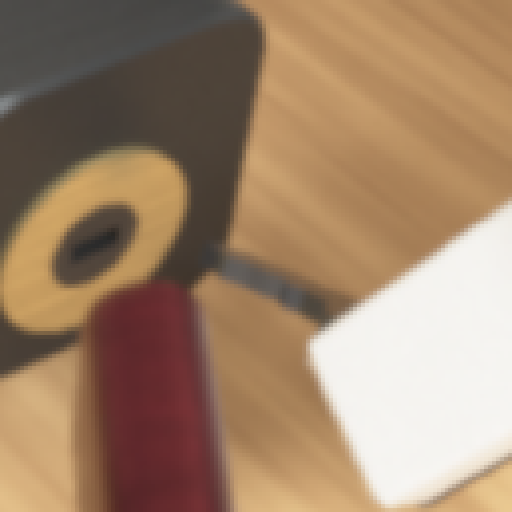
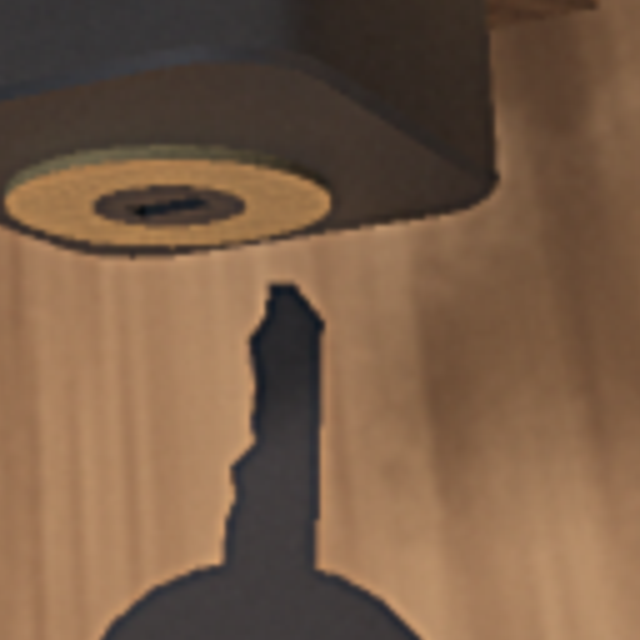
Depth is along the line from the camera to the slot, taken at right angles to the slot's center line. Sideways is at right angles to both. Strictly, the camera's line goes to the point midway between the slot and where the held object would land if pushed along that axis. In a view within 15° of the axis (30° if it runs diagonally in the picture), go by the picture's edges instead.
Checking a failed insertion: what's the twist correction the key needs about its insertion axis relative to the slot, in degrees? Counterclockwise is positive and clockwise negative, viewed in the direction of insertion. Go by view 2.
28.8°
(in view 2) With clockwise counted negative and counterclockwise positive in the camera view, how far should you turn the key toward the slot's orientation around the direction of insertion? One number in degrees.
+28.8°
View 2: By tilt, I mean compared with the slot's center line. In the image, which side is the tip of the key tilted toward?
Right
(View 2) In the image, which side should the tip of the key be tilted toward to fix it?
Left
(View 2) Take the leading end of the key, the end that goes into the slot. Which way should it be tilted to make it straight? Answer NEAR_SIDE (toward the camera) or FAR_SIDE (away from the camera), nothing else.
NEAR_SIDE
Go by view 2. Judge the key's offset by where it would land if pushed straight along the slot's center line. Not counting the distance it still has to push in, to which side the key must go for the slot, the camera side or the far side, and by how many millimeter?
To the far side, 5 mm.
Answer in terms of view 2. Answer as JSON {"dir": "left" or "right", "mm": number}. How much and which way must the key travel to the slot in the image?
{"dir": "left", "mm": 9}
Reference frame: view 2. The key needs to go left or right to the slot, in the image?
Left
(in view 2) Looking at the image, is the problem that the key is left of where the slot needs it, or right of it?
It's right of it.
